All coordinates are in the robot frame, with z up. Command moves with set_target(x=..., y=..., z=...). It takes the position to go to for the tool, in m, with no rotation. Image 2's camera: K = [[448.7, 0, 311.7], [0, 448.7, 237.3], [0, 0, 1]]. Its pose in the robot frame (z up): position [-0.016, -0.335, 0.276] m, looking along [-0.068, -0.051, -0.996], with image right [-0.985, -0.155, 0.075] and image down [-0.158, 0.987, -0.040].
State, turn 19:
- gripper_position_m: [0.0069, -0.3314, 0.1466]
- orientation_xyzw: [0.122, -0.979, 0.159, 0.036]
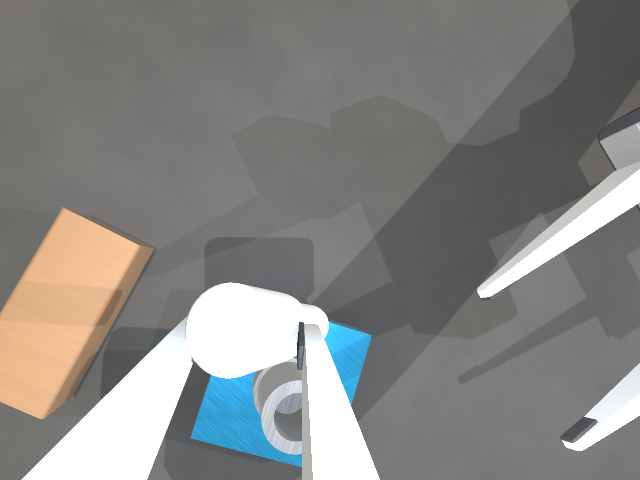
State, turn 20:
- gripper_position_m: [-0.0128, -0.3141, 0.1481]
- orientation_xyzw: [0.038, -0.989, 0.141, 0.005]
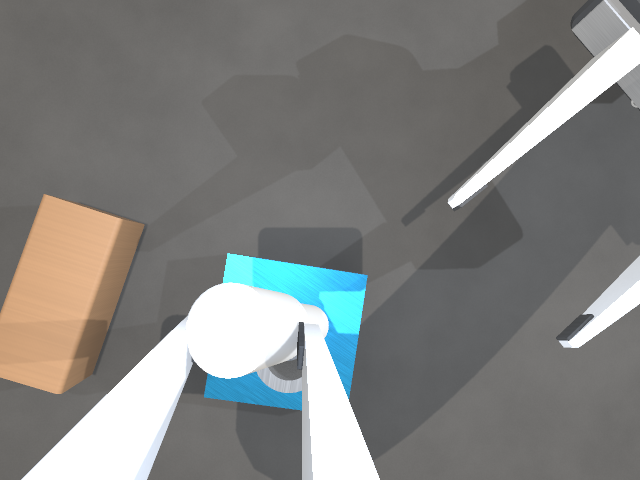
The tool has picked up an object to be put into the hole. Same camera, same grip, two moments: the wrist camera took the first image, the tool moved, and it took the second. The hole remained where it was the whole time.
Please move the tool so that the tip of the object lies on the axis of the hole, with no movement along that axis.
set_target(x=-0.0067, y=-0.2991, z=0.1481)
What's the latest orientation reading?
[0.038, -0.989, 0.141, 0.005]
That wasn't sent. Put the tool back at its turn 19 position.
set_target(x=0.0069, y=-0.3314, z=0.1466)
